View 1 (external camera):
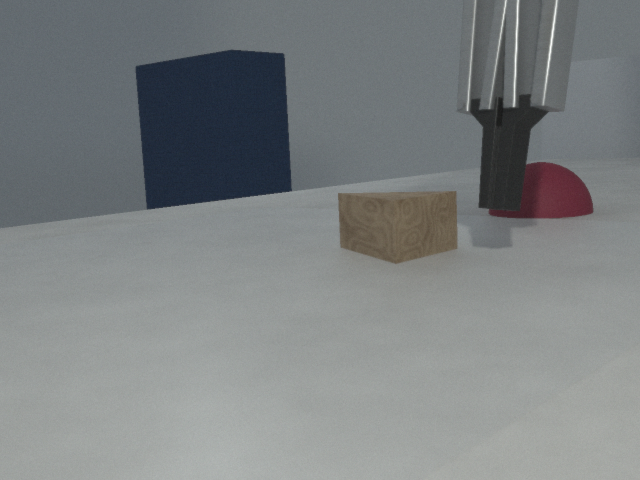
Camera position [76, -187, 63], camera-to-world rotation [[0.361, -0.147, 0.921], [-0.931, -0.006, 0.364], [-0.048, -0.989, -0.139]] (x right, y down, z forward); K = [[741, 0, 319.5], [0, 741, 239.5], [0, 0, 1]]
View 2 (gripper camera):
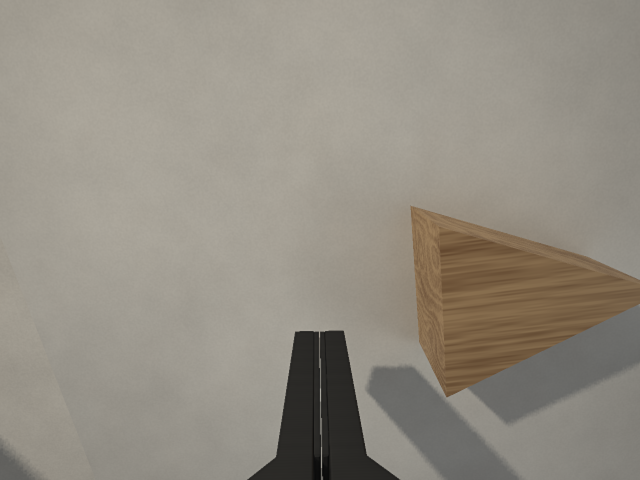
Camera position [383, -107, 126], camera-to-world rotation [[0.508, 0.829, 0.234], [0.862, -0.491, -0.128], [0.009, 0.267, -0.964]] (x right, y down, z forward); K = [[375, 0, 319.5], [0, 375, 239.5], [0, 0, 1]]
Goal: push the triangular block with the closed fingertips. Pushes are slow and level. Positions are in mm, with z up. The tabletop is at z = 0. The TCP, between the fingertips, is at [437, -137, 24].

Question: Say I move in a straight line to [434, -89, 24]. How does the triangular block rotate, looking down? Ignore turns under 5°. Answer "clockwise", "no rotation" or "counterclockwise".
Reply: clockwise

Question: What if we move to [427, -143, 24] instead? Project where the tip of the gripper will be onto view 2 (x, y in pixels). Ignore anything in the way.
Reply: [287, 329]

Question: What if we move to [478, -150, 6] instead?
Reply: [343, 418]

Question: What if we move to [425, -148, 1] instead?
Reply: [277, 301]
